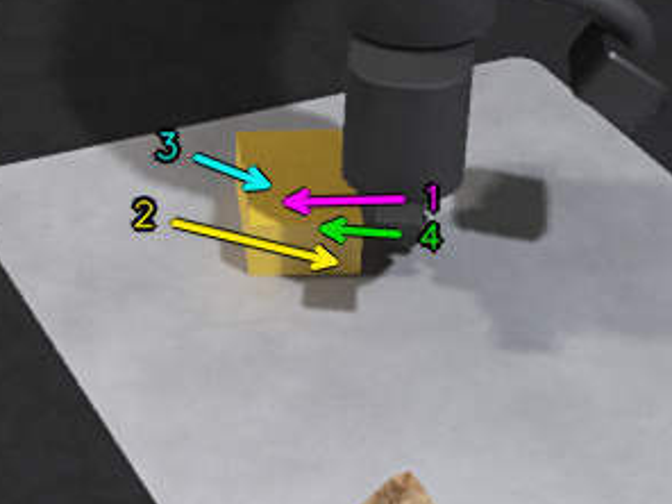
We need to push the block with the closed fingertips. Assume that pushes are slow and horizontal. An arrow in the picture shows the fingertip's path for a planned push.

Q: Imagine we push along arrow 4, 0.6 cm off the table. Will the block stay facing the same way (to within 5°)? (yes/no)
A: no
